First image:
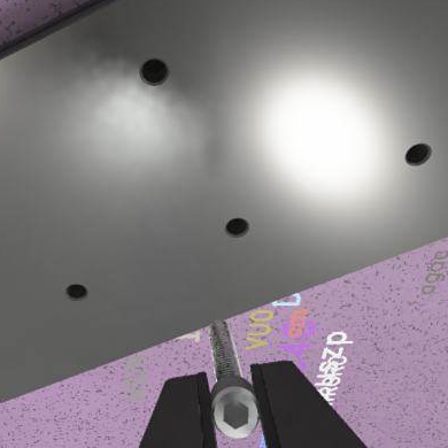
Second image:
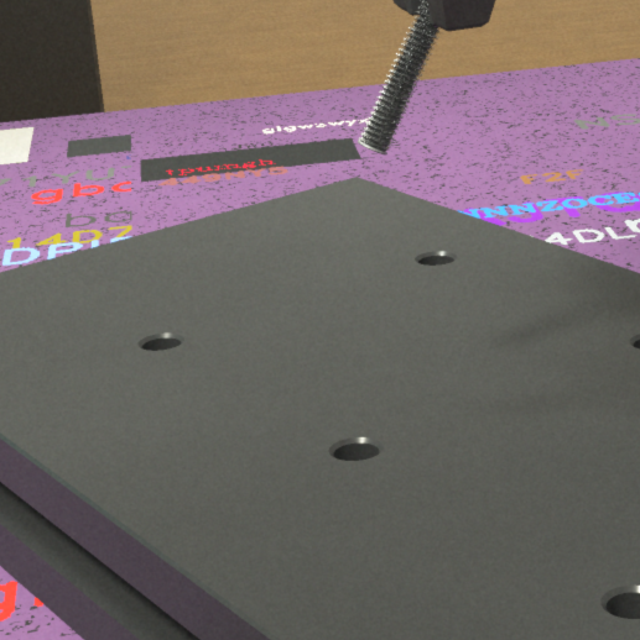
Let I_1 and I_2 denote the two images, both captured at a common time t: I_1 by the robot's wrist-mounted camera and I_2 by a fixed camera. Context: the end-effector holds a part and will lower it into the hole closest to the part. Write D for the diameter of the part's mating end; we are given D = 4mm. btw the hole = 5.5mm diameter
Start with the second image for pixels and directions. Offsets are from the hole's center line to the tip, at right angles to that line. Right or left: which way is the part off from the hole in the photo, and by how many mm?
Right, 4.6 mm
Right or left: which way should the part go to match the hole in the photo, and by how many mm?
Left, 4.6 mm
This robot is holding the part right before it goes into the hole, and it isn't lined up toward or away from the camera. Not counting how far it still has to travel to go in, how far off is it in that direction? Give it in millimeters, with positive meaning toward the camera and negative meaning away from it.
-10.7 mm
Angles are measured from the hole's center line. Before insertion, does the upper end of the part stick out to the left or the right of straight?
right
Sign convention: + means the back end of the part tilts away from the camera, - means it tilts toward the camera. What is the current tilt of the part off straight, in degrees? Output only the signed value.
+9
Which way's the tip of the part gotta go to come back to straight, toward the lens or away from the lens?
Away
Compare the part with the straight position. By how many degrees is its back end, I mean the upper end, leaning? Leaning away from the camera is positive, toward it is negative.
+9°
